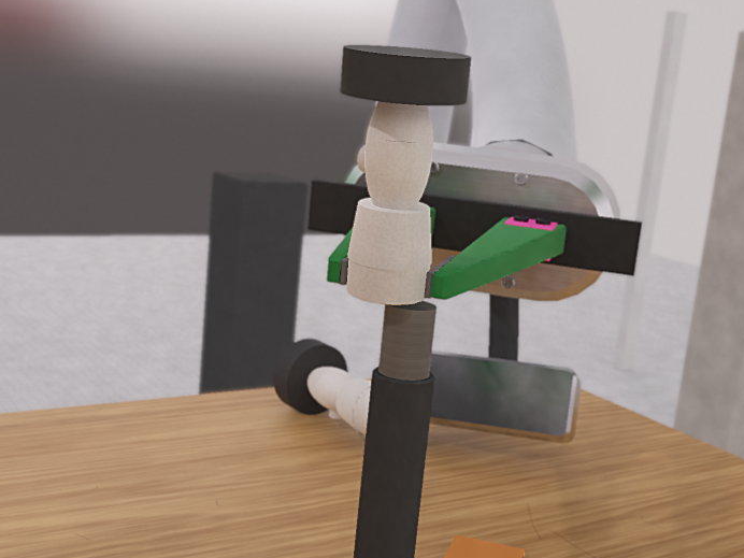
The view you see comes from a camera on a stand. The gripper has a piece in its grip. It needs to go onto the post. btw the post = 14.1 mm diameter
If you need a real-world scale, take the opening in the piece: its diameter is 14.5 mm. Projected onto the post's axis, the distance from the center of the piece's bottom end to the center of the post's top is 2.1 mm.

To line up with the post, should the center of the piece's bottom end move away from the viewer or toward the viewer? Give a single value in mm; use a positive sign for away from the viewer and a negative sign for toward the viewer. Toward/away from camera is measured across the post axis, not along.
-1.4

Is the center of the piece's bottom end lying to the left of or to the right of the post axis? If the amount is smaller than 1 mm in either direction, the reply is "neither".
Left

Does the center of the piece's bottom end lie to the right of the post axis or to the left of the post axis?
Left

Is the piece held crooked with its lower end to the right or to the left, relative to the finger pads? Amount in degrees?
0 deg

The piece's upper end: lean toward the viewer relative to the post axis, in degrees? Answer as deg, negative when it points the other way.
5

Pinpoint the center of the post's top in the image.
(411, 304)

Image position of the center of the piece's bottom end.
(386, 293)

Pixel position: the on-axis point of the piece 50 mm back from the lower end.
(402, 107)

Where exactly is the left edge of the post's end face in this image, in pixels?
(385, 301)

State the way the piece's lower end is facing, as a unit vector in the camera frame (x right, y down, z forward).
[-0.08, 0.95, 0.29]

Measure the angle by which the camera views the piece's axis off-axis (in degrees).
73 deg
